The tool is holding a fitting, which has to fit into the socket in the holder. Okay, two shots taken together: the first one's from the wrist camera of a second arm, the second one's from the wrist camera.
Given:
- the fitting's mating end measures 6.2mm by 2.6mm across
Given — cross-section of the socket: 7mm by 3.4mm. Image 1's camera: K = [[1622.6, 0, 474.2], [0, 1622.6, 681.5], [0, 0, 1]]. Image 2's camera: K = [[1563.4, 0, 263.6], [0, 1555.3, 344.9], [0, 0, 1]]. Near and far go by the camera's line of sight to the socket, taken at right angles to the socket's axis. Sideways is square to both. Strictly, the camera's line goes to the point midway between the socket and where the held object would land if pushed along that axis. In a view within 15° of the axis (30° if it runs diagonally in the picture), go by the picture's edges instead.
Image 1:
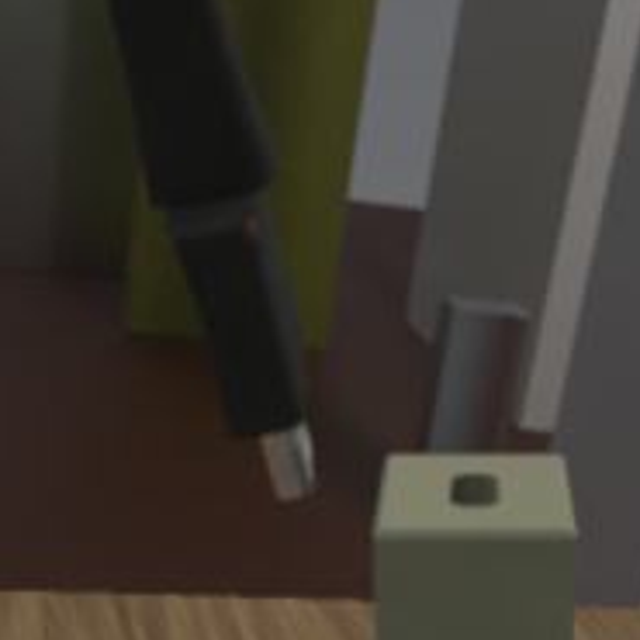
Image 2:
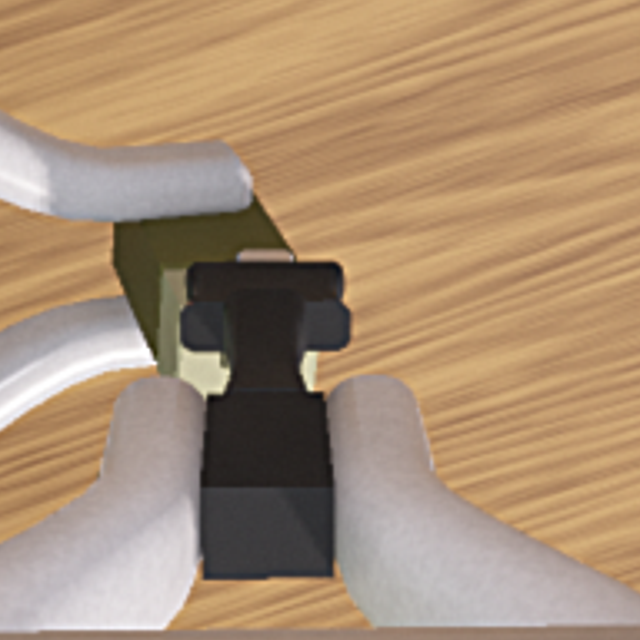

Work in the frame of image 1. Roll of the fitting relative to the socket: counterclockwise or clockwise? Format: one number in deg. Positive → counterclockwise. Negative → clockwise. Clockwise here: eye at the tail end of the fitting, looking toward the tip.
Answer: 4.4
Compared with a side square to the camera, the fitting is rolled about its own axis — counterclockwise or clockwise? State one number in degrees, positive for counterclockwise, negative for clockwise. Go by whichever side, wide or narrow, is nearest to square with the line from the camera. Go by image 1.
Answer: -7.7
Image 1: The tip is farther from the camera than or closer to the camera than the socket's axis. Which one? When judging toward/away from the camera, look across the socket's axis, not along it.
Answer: Farther
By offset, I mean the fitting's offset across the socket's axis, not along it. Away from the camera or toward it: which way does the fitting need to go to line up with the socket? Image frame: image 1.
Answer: toward
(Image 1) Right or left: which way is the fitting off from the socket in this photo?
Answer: It's off to the left.
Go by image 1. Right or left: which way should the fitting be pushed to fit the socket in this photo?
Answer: It should be pushed to the right.
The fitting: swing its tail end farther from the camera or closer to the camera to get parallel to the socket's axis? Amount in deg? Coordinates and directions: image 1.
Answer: Farther, 15.7°
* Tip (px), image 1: [294, 474]
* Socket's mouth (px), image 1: [474, 489]
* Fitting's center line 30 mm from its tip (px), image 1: [177, 46]
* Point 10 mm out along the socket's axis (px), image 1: [474, 347]
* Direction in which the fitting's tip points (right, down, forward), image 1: [0.15, 0.74, 0.65]
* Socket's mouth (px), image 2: [249, 355]
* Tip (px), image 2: [264, 261]
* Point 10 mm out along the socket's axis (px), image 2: [273, 400]
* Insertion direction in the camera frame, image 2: [-0.27, -0.48, 0.83]
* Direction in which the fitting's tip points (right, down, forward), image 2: [0.00, -0.34, 0.94]
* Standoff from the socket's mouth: 1.0 mm
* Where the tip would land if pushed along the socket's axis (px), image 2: [262, 257]
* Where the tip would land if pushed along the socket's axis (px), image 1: [295, 488]
